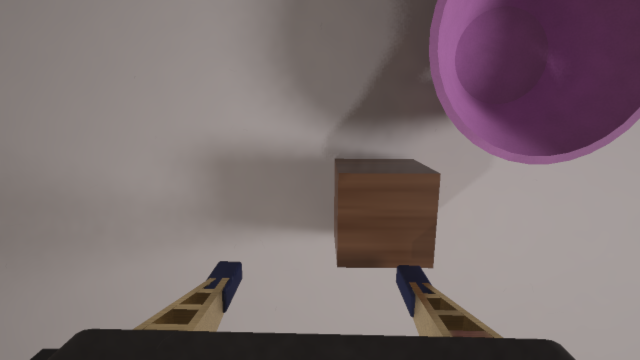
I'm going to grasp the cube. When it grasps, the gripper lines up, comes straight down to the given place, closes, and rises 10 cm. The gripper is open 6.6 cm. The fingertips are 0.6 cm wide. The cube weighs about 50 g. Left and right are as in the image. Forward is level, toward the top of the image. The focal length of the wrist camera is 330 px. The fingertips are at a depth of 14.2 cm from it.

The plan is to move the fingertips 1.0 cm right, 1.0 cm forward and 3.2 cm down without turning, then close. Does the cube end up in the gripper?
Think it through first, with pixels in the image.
Open fingertips: [275, 222] and [402, 225]
Their height above the table: 2.0 cm
Way in: a finger hits the cube at [418, 235].
Answer: No
